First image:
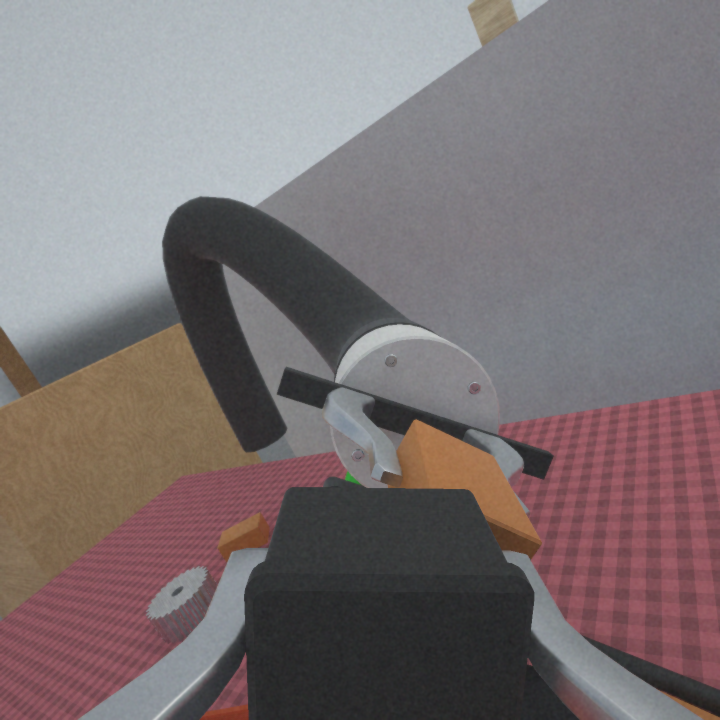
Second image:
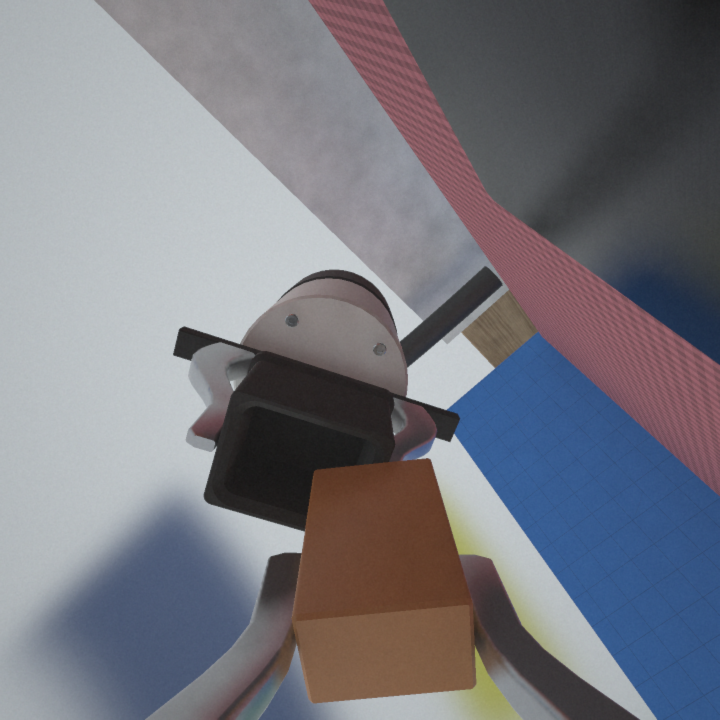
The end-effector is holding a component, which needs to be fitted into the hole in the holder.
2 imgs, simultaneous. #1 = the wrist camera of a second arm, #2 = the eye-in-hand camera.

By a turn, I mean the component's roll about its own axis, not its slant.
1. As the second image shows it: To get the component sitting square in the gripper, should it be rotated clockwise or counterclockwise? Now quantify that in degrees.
7.7 degrees clockwise
